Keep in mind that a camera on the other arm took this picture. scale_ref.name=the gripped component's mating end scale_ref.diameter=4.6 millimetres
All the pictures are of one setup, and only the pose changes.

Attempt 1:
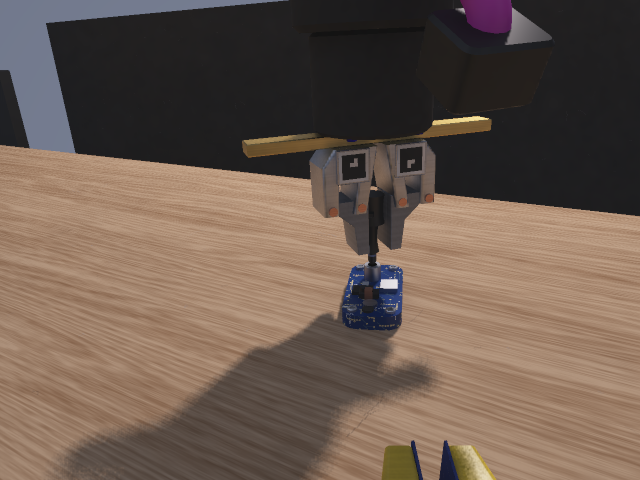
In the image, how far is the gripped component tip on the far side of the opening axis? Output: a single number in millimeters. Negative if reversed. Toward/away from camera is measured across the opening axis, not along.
0.0
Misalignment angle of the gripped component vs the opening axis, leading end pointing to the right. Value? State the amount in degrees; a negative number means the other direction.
0
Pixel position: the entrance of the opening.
[372, 264]

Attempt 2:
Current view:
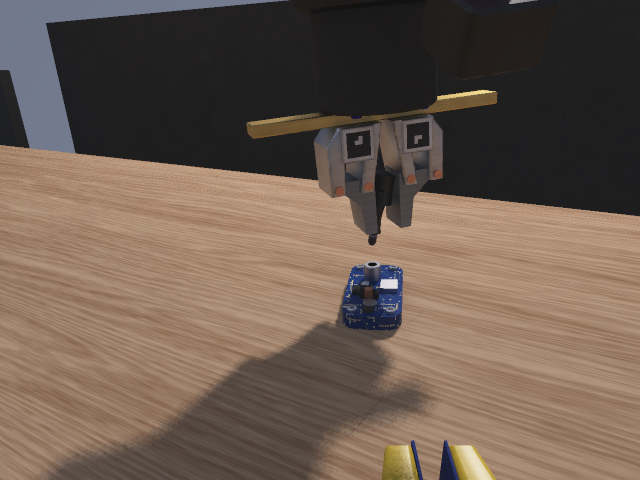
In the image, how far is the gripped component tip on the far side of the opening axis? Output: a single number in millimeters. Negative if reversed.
1.1
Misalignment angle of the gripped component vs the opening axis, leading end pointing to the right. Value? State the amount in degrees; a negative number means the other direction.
-10
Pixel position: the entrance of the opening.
[372, 264]

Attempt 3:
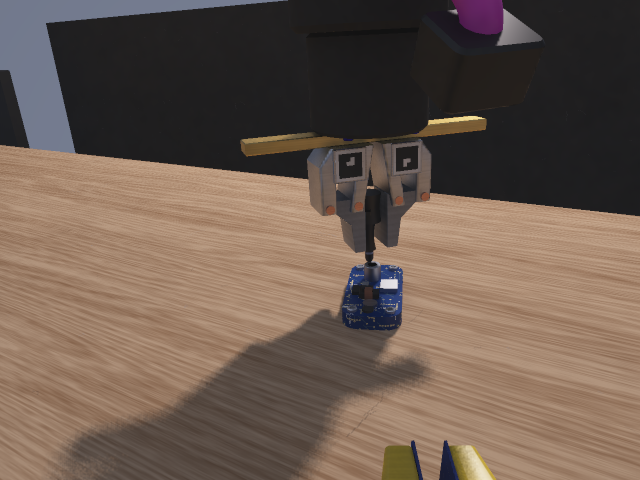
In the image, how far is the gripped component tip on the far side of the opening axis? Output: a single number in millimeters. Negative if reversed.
3.7
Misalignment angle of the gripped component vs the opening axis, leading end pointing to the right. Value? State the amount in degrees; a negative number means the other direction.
0
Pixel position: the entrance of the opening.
[372, 264]

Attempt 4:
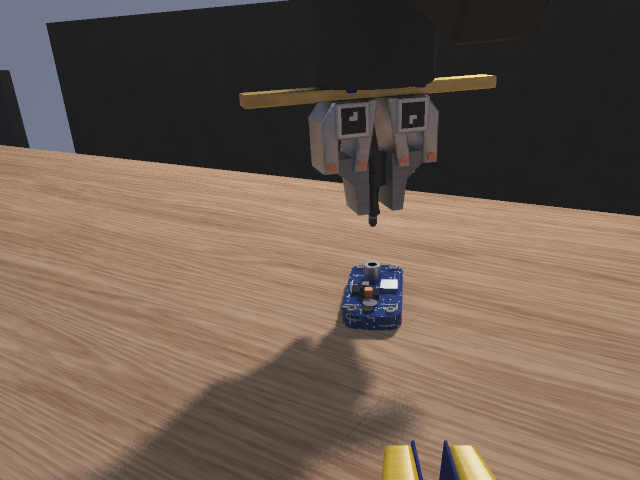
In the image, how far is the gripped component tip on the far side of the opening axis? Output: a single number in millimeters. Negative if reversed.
1.5
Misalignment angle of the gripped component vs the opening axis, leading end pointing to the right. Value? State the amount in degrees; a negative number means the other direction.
-1
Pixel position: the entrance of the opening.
[372, 264]

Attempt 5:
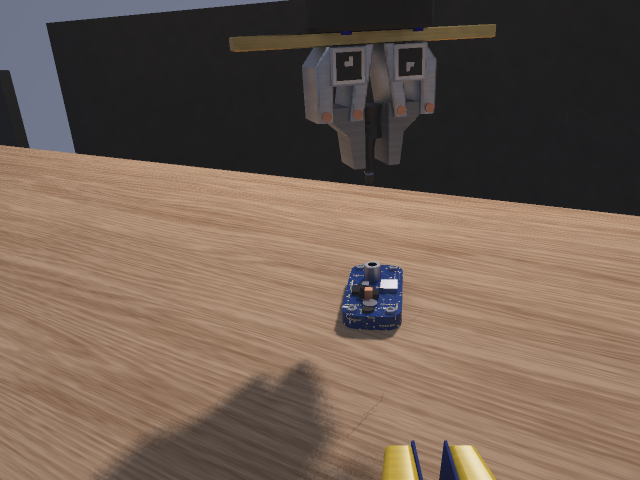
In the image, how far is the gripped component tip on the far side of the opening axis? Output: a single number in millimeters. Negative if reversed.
0.3
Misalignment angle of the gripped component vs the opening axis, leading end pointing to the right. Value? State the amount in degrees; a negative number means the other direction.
0
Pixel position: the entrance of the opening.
[372, 264]

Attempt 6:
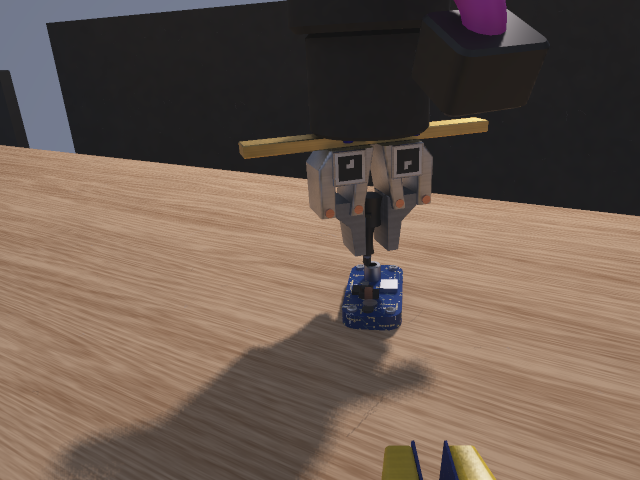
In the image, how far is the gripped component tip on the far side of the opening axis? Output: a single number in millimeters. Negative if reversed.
-1.1
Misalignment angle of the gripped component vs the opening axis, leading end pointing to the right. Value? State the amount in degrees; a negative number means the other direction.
-3
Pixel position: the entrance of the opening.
[372, 264]

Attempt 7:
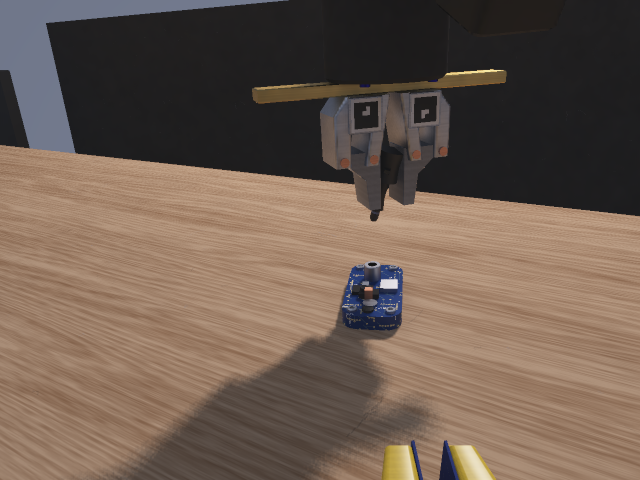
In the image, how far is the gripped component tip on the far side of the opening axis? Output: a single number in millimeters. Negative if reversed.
3.1
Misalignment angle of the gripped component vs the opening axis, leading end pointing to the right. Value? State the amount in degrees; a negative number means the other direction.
-14
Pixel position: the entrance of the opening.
[372, 264]
